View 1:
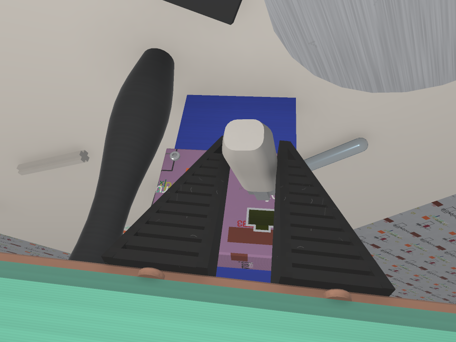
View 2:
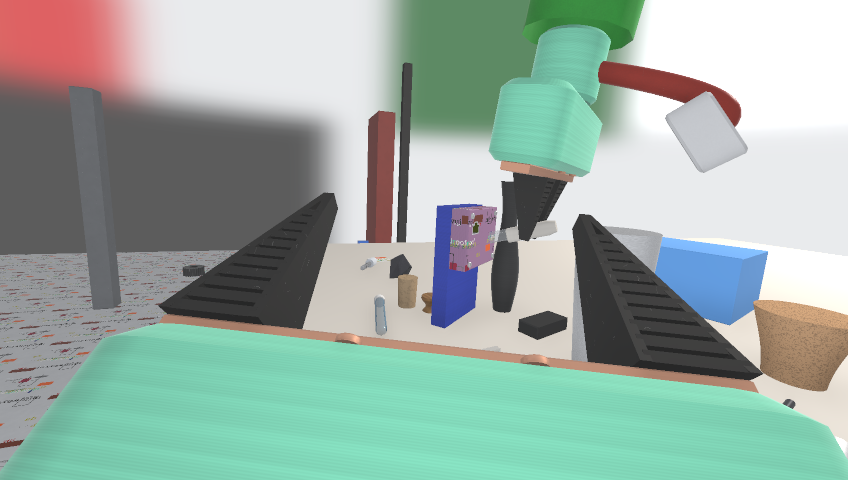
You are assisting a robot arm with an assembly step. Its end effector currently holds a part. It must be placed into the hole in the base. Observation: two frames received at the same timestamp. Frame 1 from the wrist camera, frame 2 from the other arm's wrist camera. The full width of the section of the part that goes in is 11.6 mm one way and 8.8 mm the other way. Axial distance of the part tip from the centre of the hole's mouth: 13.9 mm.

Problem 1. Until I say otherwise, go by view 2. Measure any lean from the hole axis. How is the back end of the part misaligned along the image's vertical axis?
Tilted up
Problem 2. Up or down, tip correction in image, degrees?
Up 18°
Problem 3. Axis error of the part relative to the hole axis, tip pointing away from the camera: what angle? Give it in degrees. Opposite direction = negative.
-4
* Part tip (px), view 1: (264, 187)
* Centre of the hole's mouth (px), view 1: (262, 217)
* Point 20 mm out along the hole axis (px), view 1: (264, 193)
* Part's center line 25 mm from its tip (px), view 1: (256, 167)
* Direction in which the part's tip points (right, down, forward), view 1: [0.20, 0.29, 0.94]
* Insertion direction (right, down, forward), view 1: [0.06, 0.56, 0.83]
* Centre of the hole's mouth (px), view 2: (475, 229)
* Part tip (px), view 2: (490, 238)
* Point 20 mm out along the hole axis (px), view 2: (498, 231)
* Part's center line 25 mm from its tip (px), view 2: (520, 233)
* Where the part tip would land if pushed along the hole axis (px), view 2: (475, 236)
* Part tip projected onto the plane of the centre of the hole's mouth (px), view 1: (263, 203)
